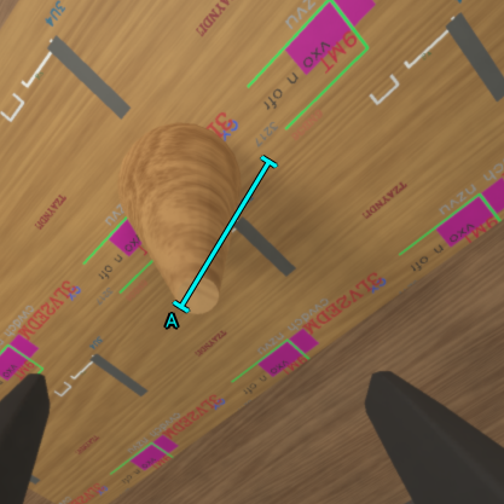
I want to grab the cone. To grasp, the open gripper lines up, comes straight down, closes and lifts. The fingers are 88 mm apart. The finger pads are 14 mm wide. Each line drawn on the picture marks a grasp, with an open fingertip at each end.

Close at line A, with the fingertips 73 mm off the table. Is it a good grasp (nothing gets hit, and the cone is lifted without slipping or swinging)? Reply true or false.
false
